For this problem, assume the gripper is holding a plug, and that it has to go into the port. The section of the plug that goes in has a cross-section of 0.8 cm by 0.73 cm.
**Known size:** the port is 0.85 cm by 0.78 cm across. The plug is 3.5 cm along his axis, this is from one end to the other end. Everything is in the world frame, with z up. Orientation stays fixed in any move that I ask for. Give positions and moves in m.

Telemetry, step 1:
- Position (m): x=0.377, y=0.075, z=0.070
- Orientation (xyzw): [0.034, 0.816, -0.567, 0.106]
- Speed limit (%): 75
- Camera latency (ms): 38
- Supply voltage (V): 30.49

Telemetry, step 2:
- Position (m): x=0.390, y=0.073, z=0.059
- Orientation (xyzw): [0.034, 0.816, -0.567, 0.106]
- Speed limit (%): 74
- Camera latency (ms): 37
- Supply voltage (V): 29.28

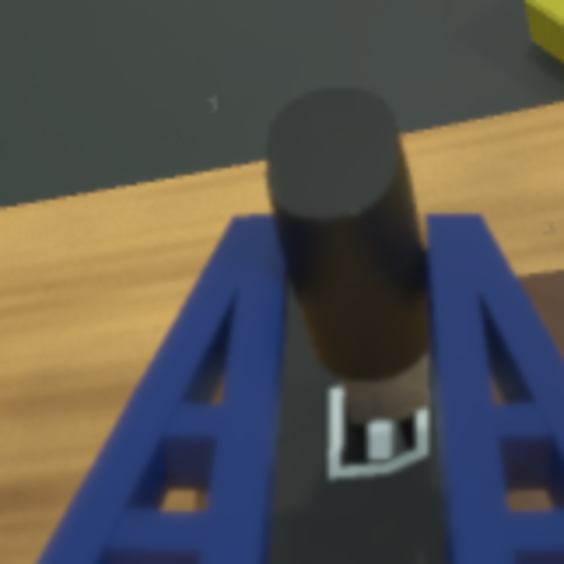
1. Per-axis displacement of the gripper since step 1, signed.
x=0.013, y=-0.002, z=-0.011
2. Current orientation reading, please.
[0.034, 0.816, -0.567, 0.106]
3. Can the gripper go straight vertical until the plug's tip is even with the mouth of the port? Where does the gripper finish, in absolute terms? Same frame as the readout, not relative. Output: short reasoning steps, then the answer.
Now at x=0.390, y=0.073, z=0.059
Move by x=0.000, y=0.000, z=-0.009
x: 0.390 + 0.000 = 0.390
y: 0.073 + 0.000 = 0.073
z: 0.059 - 0.009 = 0.050
=> x=0.390, y=0.073, z=0.050
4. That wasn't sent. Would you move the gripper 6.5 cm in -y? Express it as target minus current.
x=0.000, y=-0.065, z=0.000
